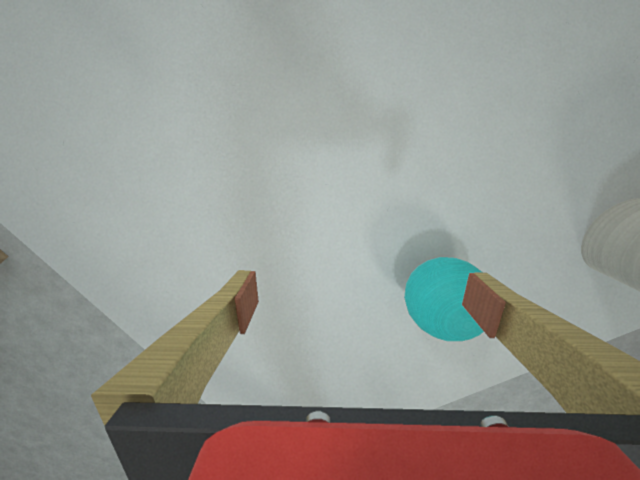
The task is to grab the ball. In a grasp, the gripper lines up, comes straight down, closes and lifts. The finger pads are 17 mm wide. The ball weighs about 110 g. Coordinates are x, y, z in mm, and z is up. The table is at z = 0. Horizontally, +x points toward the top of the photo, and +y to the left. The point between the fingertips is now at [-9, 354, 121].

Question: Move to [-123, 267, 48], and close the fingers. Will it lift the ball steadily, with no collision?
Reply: No

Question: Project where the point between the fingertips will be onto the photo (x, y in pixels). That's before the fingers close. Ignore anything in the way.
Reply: [441, 356]

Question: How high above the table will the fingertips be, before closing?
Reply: 48 mm
